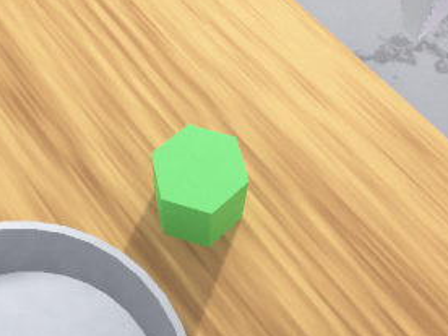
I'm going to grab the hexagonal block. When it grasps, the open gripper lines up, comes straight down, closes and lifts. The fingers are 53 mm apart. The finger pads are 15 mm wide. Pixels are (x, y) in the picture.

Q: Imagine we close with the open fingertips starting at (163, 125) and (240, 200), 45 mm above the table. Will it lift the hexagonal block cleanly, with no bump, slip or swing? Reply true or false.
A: false
